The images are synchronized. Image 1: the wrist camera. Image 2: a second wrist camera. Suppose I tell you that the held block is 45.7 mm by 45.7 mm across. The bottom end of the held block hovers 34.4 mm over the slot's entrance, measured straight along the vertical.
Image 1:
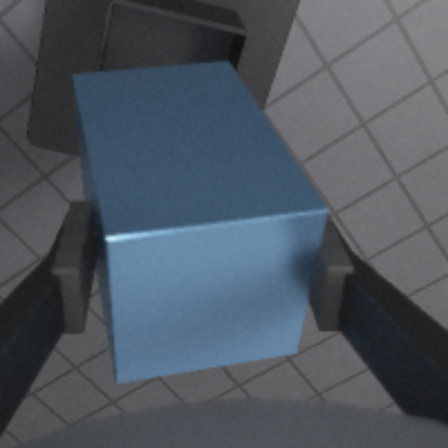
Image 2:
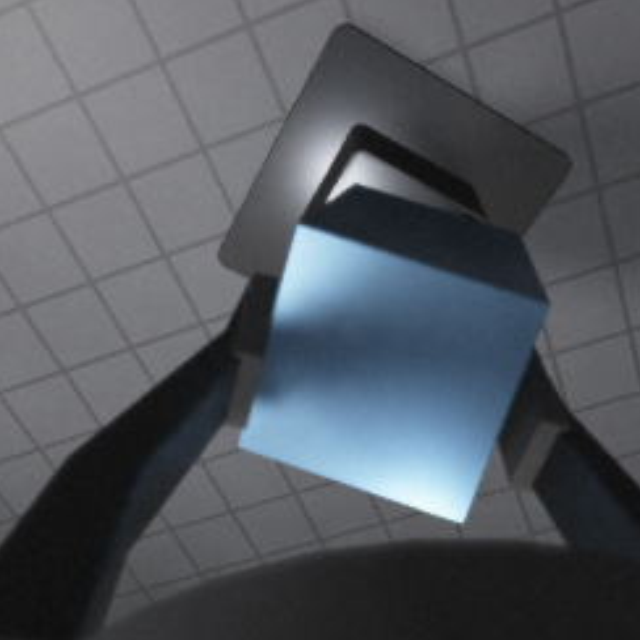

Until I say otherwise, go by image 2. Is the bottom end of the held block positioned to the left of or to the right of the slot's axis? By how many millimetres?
Right, 6 mm
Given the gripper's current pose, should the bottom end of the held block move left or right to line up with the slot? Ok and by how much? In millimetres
Left, 6 mm
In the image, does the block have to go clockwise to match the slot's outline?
Yes.
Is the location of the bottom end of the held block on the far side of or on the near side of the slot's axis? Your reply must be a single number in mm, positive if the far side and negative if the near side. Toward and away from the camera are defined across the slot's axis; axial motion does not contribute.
-3
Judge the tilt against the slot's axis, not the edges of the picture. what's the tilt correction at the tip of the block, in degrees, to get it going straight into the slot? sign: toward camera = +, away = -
+13.7°
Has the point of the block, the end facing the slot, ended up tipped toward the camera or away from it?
Away from it
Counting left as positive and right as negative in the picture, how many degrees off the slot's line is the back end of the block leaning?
6.6°
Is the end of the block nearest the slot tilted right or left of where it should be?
right
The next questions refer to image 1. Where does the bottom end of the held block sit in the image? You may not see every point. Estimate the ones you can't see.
(152, 135)
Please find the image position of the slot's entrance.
(164, 84)
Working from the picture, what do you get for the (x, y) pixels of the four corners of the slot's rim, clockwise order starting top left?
(113, 2), (246, 35), (210, 157), (88, 130)
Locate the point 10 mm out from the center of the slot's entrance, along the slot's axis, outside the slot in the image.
(164, 93)
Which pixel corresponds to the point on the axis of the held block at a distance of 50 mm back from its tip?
(190, 239)
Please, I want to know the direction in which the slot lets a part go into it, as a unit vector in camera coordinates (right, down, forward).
[0.00, -0.48, 0.88]
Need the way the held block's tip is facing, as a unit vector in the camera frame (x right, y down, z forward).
[-0.20, -0.61, 0.77]
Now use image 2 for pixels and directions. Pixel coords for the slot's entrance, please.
(386, 250)
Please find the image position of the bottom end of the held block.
(410, 286)
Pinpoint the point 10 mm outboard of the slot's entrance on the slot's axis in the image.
(387, 263)
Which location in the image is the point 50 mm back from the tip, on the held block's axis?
(394, 342)
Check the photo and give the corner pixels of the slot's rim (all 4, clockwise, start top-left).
(359, 153), (487, 225), (410, 336), (288, 275)
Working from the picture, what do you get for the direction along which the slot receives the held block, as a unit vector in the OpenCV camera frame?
[0.00, -0.48, 0.88]
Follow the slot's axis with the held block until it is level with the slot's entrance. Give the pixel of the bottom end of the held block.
(402, 239)
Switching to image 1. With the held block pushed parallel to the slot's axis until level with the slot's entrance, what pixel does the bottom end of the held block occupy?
(154, 99)
